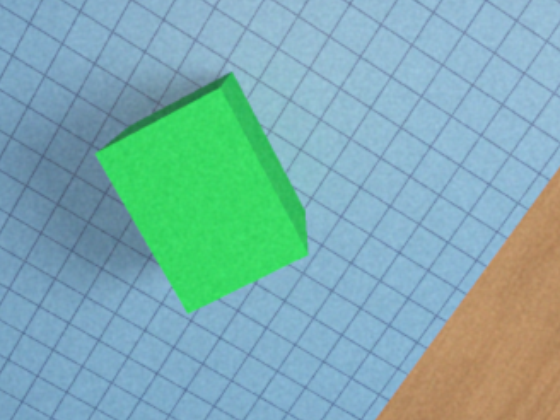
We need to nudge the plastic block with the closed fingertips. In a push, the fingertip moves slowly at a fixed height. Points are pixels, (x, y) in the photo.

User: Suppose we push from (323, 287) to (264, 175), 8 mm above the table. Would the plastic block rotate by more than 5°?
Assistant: Yes.
